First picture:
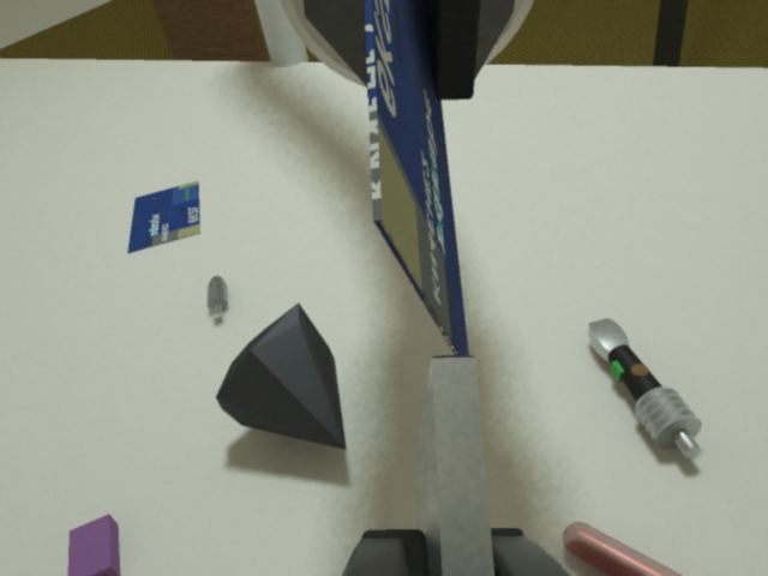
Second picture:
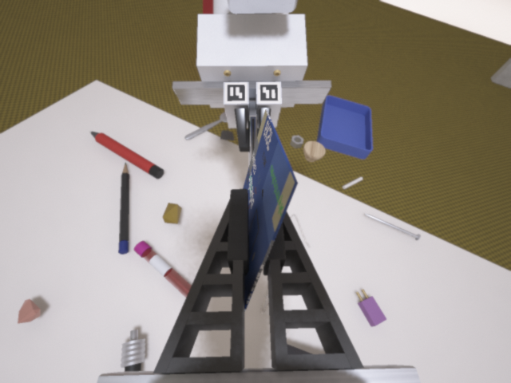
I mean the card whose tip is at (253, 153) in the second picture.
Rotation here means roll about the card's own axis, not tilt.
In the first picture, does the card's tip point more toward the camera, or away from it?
toward
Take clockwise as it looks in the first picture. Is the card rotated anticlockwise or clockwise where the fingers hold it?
anticlockwise
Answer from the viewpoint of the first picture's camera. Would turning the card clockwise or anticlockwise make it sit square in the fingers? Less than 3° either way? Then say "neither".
clockwise
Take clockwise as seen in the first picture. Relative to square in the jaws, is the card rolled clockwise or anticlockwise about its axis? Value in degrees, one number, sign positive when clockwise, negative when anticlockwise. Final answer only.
-16
